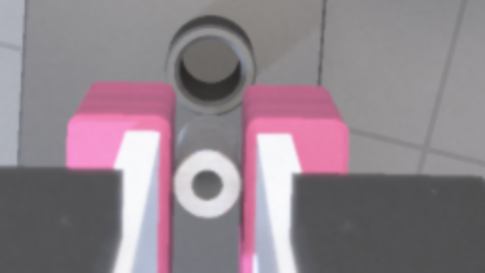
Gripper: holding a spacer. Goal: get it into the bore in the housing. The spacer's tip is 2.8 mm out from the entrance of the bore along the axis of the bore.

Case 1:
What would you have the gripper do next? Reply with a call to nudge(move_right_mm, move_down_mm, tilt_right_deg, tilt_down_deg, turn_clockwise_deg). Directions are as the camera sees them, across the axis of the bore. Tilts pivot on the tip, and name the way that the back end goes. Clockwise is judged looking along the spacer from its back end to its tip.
nudge(0.3, -8.7, 0, -2, 0)
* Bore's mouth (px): (210, 71)
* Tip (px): (208, 144)
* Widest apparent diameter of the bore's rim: 63 px
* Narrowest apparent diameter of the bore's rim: 62 px
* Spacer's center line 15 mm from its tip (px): (207, 175)
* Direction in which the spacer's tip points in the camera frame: [0.00, -0.10, 0.99]
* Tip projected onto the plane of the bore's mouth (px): (208, 139)
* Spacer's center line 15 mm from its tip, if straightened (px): (207, 171)
